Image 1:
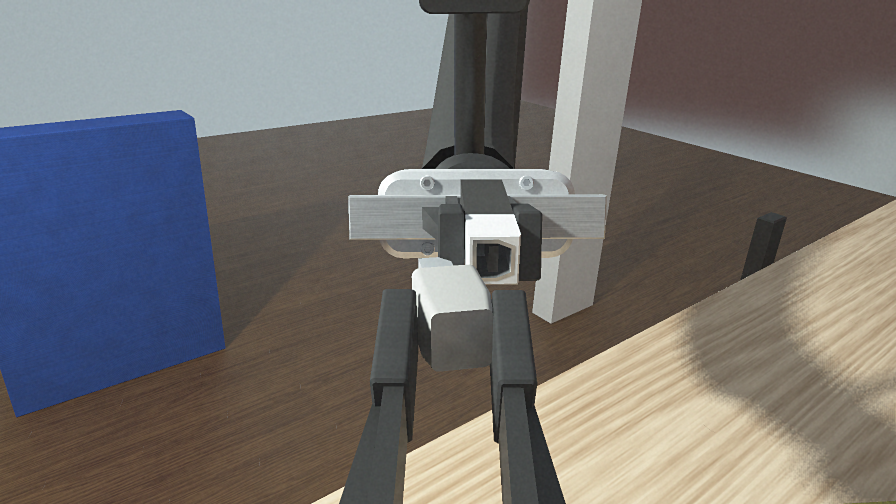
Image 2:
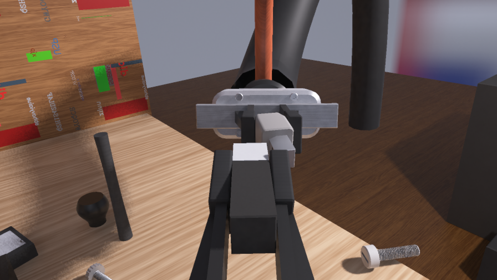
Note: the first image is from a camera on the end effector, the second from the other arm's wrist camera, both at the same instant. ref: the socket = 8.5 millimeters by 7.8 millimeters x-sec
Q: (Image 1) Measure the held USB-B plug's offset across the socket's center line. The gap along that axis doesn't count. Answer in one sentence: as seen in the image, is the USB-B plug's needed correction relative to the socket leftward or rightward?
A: Its needed correction is rightward.
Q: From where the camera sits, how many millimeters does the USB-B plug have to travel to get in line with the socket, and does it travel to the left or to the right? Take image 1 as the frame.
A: 13.4 mm, to the right
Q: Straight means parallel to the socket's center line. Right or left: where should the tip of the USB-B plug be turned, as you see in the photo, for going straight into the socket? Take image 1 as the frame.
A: right
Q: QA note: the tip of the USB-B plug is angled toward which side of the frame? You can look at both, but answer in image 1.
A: Left
